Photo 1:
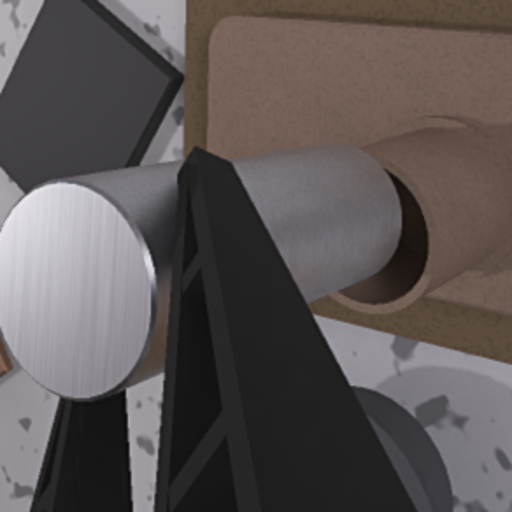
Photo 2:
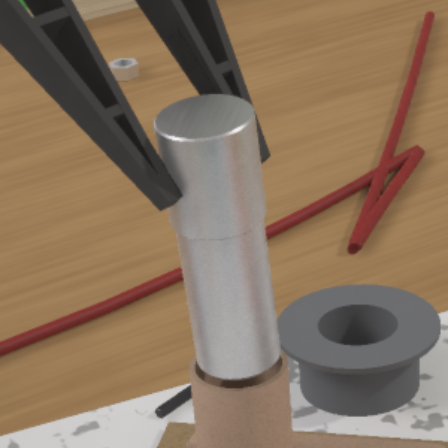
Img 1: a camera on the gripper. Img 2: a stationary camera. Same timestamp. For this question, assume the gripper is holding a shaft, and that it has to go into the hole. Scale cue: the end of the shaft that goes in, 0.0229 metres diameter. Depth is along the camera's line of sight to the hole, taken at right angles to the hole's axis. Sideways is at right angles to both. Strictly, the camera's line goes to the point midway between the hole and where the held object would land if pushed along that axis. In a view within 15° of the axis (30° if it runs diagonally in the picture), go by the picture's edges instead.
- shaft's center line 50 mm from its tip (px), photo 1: x=179, y=256
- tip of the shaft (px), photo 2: x=239, y=359
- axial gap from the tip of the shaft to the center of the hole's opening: 4 mm
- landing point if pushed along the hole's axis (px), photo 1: x=354, y=205

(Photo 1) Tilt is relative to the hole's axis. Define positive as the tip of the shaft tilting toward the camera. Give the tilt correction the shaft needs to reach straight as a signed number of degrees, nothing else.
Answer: 4
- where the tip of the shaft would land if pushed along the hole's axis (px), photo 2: x=240, y=373
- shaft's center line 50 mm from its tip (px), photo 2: x=216, y=199
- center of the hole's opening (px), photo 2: x=238, y=364
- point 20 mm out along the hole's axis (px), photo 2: x=233, y=301
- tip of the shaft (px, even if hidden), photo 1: x=342, y=210
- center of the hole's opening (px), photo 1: x=362, y=232
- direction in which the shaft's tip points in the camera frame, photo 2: [0.10, 0.82, 0.56]

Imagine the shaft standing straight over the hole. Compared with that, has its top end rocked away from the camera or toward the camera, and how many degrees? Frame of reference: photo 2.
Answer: Toward the camera, 3 degrees.

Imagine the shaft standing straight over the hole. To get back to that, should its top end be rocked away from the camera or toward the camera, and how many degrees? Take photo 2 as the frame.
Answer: Away from the camera, 3 degrees.

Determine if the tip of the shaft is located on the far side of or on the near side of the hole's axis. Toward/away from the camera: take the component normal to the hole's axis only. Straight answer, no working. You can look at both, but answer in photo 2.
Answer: near side

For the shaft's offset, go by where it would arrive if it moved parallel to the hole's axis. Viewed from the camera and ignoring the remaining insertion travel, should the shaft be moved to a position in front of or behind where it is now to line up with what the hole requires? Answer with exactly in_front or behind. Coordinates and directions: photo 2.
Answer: behind
